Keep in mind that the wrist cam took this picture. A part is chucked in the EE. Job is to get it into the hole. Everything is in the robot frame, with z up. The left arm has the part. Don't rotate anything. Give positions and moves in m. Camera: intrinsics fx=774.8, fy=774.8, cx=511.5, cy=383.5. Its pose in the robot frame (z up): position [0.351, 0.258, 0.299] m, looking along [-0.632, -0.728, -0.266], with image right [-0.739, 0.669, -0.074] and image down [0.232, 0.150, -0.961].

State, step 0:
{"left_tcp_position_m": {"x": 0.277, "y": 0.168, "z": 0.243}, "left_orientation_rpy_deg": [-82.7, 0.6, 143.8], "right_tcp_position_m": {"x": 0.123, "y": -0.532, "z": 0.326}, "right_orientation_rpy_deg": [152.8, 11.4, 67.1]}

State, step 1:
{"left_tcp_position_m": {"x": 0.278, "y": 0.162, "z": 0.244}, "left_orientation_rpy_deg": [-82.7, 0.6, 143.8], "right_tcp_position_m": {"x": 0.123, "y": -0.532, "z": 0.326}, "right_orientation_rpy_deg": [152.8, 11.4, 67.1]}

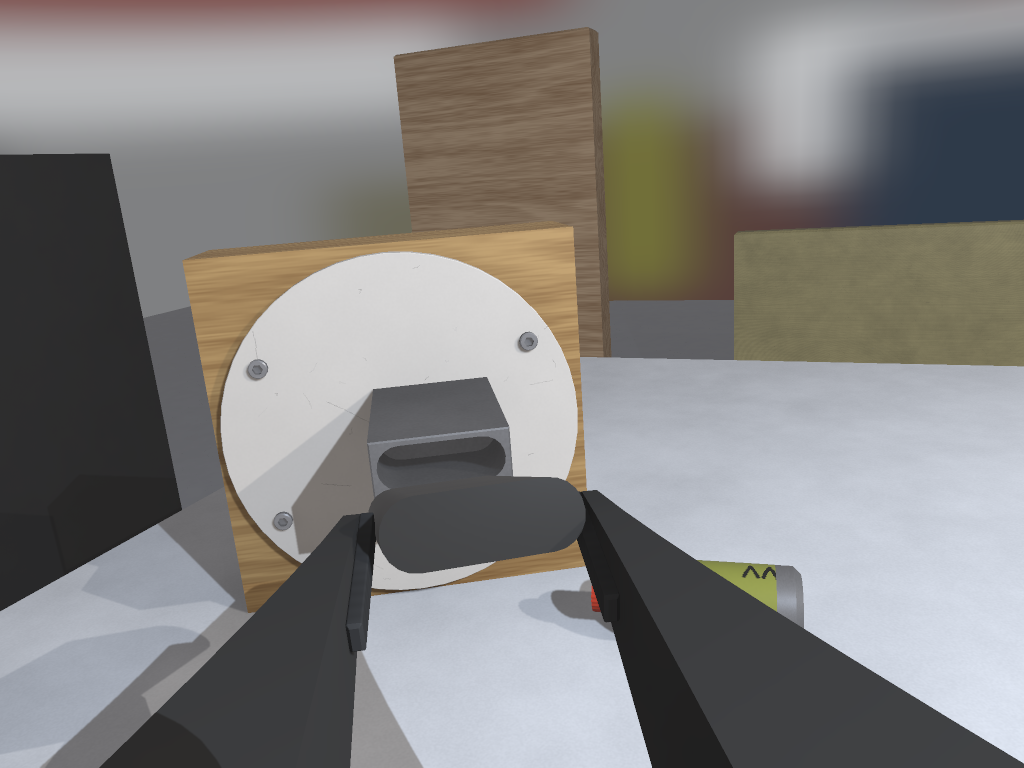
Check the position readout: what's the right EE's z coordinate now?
0.326 m
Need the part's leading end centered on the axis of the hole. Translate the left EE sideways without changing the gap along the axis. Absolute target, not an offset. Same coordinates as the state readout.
{"x": 0.277, "y": 0.163, "z": 0.244}
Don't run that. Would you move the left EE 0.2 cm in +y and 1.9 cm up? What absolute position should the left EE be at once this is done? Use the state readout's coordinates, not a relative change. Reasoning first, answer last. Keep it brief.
Now at {"x": 0.278, "y": 0.162, "z": 0.244}
Move by {"x": 0.000, "y": 0.002, "z": 0.019}
x: 0.278 + 0.000 = 0.278
y: 0.162 + 0.002 = 0.164
z: 0.244 + 0.019 = 0.263
Answer: {"x": 0.278, "y": 0.164, "z": 0.263}
